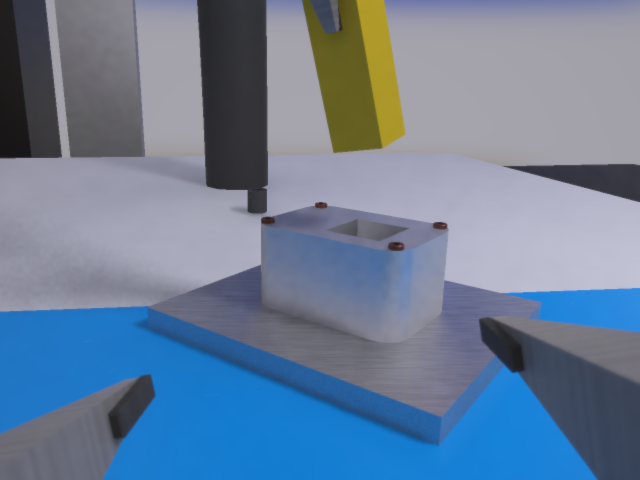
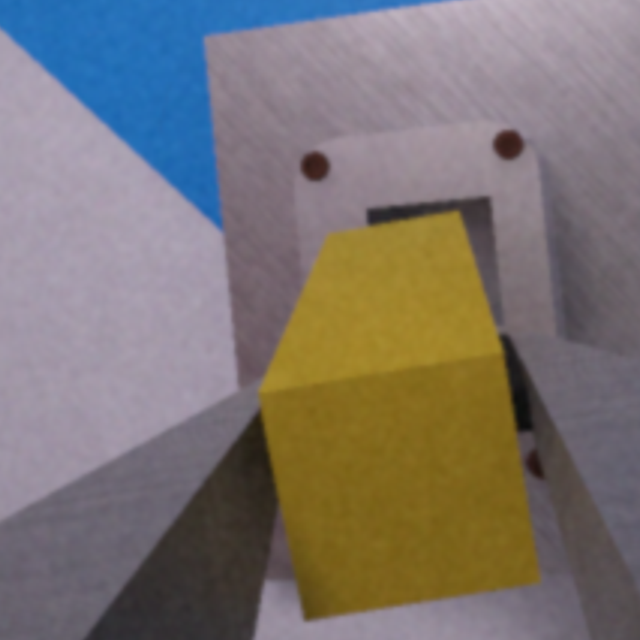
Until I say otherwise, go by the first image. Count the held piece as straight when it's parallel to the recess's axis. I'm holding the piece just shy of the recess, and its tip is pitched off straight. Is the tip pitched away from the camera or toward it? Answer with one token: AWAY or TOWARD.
AWAY

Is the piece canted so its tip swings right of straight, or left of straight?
Right

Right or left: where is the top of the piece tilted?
left

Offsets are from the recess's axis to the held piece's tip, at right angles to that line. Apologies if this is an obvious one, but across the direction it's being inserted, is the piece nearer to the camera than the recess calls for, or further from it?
nearer

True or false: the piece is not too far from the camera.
True

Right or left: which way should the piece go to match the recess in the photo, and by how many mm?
Right, 0.8 mm

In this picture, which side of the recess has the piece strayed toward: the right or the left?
It has strayed toward the left.

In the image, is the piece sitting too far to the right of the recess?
No
